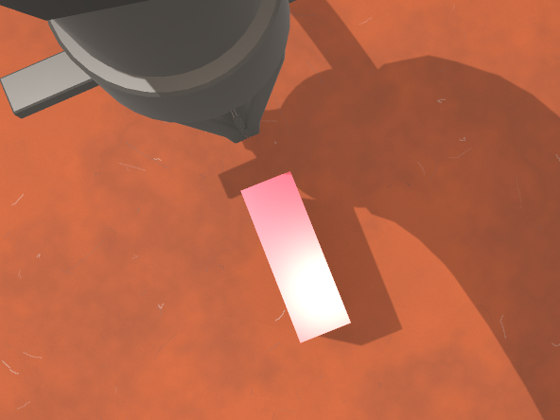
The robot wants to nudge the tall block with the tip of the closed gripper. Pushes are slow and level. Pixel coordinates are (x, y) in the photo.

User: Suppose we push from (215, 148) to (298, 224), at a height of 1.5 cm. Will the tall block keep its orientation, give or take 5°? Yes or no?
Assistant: No
